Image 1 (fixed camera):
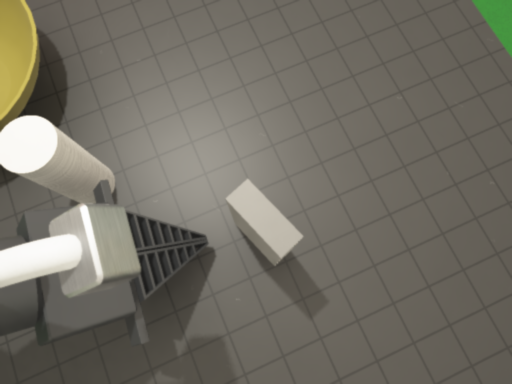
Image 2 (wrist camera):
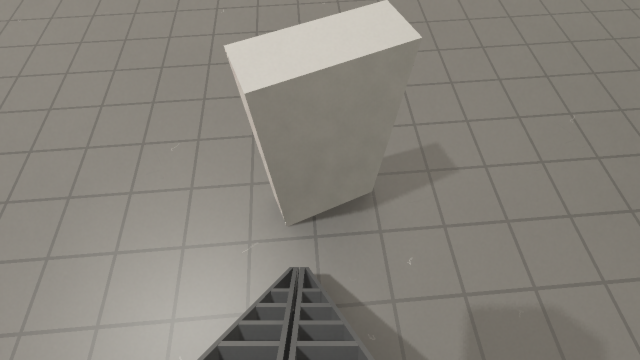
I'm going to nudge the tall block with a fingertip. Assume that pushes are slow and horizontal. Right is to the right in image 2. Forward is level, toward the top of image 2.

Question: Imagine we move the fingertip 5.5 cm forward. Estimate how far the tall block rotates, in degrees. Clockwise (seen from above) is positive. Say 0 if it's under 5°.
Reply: 47

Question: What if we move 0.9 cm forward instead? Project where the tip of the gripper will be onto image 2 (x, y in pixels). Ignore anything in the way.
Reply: [300, 258]

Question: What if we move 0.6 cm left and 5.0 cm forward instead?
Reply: [292, 178]
